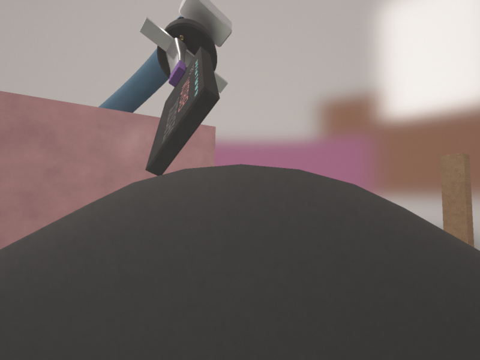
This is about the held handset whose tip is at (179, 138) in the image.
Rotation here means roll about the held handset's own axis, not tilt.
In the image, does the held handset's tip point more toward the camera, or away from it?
toward
